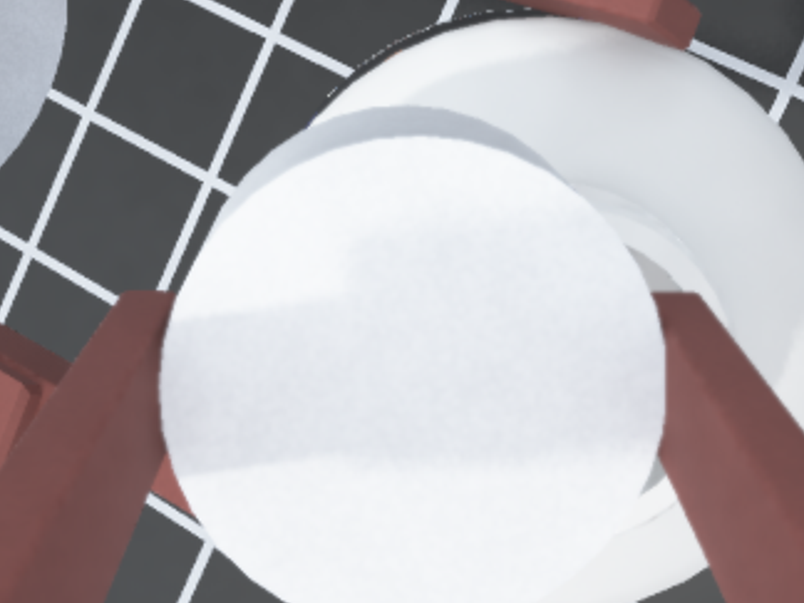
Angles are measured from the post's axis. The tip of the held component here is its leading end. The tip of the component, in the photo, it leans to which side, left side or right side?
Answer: left

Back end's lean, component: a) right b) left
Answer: a

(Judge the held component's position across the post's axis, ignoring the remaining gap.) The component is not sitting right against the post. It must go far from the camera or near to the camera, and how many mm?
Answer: Far from the camera, by 11.1 mm.

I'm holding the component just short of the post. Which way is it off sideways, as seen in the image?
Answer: Left.

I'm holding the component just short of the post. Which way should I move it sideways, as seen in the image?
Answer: Right.
